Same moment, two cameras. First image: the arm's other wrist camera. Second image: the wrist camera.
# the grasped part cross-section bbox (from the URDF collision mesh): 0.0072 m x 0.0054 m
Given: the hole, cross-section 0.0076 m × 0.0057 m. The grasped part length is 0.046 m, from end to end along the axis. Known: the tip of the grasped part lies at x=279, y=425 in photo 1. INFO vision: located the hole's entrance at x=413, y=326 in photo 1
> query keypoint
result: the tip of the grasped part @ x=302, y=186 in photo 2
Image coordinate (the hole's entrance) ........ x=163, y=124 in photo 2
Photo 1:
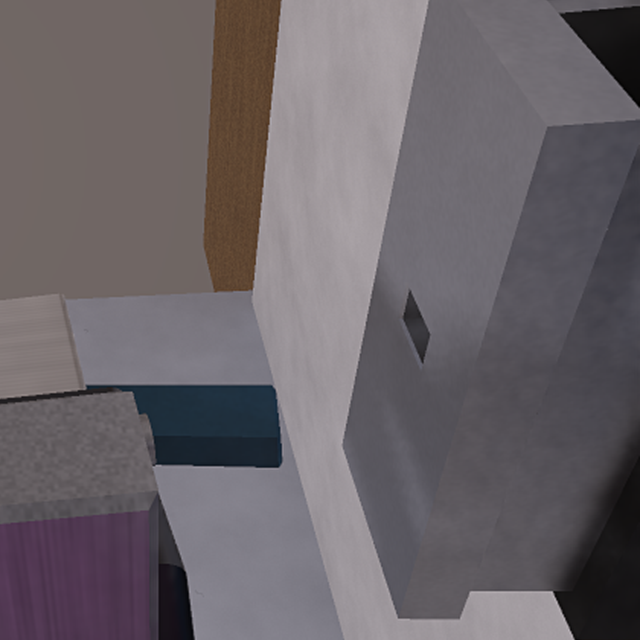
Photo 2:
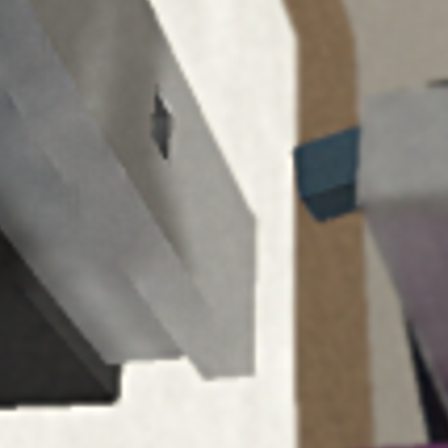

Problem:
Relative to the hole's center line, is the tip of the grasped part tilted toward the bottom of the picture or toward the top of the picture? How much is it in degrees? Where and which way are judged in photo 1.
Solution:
Down, 2 deg
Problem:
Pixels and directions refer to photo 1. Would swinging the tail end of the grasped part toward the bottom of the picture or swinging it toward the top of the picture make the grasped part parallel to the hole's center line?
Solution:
Down
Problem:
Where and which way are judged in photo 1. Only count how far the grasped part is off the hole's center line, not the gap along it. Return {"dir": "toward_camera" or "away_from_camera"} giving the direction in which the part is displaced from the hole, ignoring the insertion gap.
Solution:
{"dir": "toward_camera"}
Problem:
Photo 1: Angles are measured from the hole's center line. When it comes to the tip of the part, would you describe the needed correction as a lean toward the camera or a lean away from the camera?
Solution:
Away
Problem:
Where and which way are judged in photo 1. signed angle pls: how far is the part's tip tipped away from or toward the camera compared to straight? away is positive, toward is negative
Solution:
-9°
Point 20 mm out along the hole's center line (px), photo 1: x=235, y=333
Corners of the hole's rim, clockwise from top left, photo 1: x=407, y=285, x=428, y=334, x=420, y=367, x=399, y=318
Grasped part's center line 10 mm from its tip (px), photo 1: x=185, y=424
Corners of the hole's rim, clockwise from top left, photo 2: x=158, y=86, x=173, y=115, x=168, y=163, x=152, y=134
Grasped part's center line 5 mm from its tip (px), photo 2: x=344, y=172
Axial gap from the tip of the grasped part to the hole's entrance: 17.7 mm
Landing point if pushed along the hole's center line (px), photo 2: x=151, y=205
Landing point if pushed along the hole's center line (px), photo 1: x=451, y=421
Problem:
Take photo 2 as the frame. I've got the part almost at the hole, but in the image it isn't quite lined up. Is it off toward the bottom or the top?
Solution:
bottom
